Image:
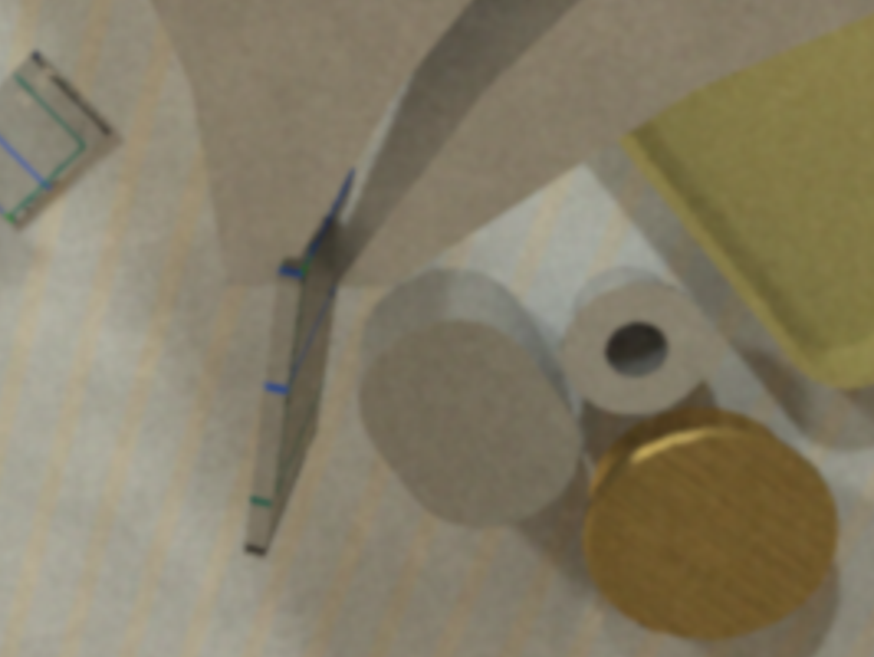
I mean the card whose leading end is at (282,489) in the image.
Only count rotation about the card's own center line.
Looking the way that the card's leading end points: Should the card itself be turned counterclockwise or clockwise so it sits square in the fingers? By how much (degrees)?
Counterclockwise, 19°

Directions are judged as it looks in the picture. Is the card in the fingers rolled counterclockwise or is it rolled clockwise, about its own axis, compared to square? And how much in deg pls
Clockwise, 19°

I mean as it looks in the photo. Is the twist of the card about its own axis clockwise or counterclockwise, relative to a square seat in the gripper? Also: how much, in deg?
Clockwise, 19°

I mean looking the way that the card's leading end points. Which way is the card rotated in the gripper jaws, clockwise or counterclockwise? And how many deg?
Clockwise, 19°
